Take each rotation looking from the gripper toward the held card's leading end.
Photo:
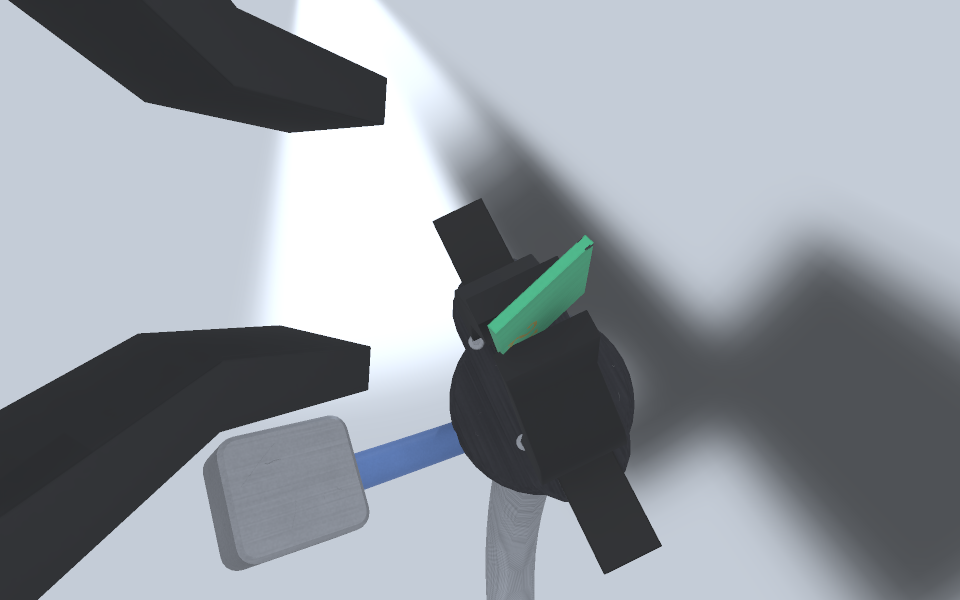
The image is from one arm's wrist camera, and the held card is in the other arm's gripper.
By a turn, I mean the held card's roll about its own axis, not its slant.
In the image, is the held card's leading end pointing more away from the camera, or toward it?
toward
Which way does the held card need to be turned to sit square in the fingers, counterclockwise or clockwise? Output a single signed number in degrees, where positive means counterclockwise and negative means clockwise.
+17.6
